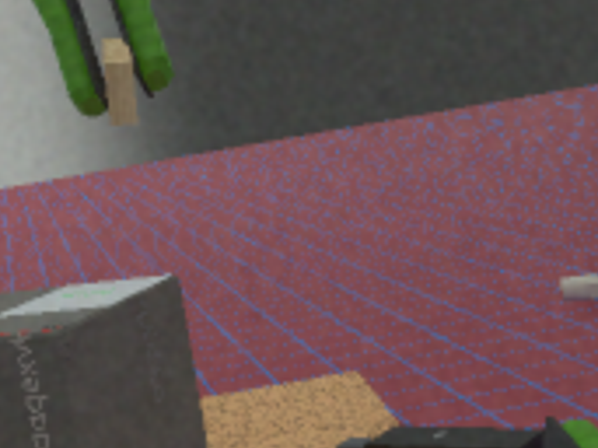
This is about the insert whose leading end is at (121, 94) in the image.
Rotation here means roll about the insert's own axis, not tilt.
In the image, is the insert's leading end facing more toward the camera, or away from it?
Toward

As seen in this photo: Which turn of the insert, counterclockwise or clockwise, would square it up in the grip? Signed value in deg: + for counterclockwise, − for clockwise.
18

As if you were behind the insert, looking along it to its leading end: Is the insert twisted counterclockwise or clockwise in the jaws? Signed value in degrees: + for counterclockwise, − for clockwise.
18
